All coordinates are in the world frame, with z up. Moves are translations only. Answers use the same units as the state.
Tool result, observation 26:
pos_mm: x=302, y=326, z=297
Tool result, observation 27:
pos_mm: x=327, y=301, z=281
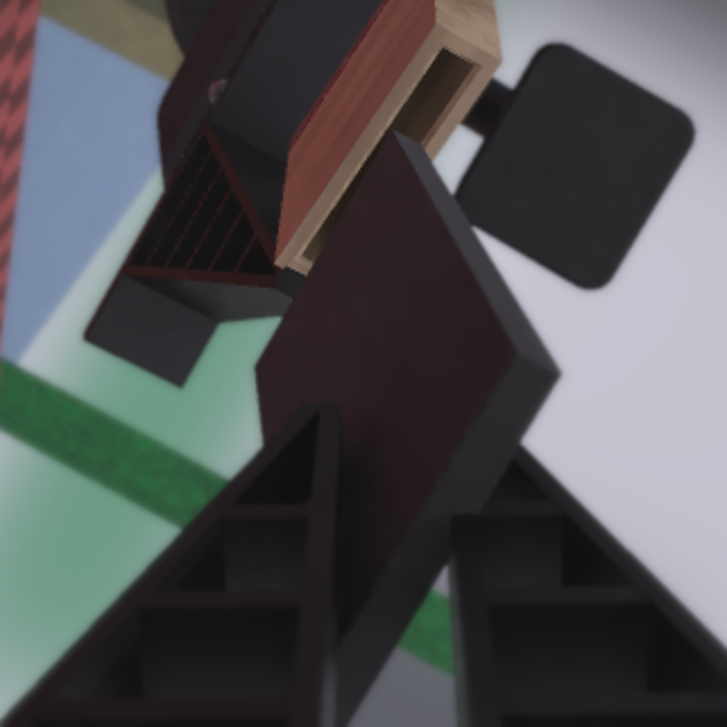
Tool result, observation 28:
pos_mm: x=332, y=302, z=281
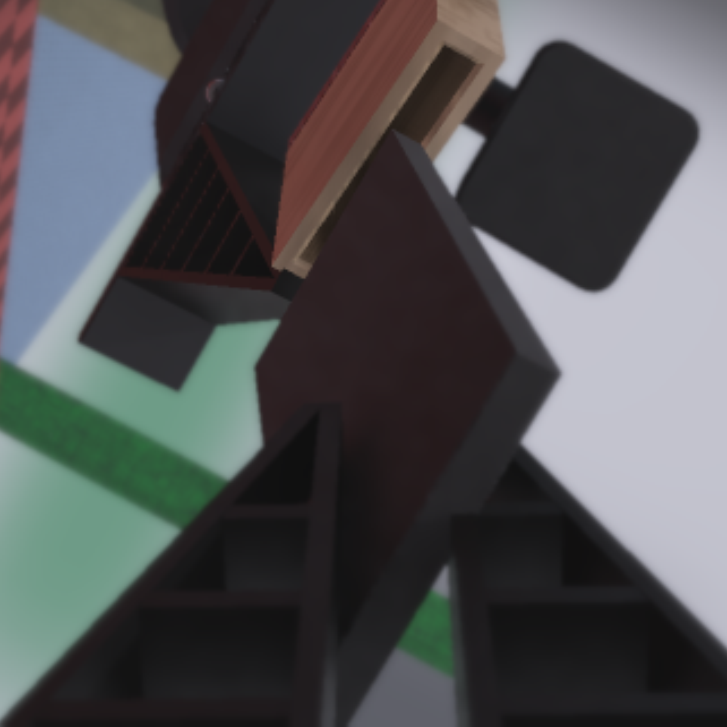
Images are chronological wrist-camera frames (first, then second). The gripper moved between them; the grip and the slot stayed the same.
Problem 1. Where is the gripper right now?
x=332, y=302, z=281

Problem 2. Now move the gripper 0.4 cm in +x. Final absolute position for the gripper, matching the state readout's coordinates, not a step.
x=336, y=302, z=281
